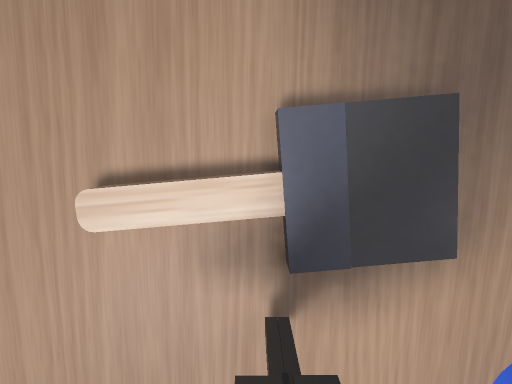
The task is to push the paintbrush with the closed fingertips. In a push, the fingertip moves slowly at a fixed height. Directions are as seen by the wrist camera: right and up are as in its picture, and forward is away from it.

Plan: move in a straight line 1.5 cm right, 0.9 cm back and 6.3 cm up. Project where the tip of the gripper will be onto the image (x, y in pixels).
(313, 186)

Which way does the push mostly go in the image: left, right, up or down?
up

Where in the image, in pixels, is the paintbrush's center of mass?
(308, 189)

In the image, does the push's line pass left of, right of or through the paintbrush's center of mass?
Through it

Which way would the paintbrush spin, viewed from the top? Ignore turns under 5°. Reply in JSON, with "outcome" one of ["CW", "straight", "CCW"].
{"outcome": "straight"}
